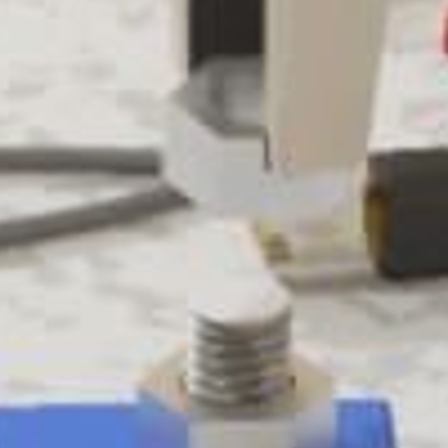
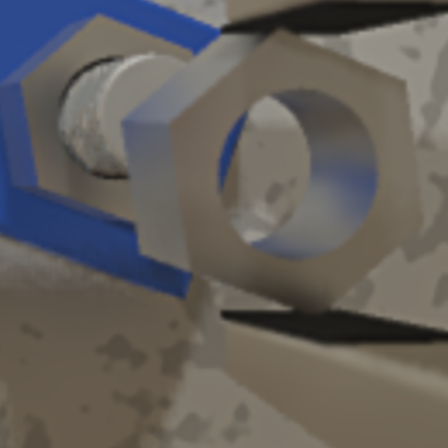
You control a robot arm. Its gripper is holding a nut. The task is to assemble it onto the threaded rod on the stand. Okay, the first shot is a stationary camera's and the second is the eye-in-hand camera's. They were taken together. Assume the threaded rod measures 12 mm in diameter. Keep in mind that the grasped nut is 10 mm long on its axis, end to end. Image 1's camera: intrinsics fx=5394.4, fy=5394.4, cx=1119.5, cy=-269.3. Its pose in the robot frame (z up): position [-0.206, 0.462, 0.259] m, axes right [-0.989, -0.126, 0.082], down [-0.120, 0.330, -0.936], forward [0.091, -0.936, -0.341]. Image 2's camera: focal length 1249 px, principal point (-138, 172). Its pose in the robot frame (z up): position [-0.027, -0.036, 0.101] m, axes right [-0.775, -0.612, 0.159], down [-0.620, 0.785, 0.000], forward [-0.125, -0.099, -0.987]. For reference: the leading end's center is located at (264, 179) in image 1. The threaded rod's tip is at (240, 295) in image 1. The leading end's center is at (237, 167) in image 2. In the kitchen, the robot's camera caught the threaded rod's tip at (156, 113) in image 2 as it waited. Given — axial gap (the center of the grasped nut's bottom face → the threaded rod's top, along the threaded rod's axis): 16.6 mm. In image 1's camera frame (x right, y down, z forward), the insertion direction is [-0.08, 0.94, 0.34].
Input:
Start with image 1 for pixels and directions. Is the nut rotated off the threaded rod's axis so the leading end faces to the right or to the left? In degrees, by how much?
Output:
1° left

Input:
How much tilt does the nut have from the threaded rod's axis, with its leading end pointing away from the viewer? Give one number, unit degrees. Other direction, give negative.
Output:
3

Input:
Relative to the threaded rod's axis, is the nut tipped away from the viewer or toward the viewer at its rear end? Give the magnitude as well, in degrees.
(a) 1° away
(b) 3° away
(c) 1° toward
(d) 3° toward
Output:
d

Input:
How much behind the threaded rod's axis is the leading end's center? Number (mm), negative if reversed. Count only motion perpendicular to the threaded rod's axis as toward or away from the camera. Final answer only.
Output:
-4.7

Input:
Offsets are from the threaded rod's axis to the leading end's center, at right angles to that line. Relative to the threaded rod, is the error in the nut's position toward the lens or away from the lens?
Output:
Toward the lens
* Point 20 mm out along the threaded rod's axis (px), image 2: (254, 102)
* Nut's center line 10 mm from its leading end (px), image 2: (297, 174)
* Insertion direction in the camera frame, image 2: [-0.16, 0.00, 0.99]
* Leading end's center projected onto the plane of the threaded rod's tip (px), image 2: (159, 167)
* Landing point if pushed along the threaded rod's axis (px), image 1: (260, 314)

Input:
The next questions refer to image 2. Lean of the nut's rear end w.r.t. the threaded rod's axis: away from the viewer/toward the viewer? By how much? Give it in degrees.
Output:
1° toward
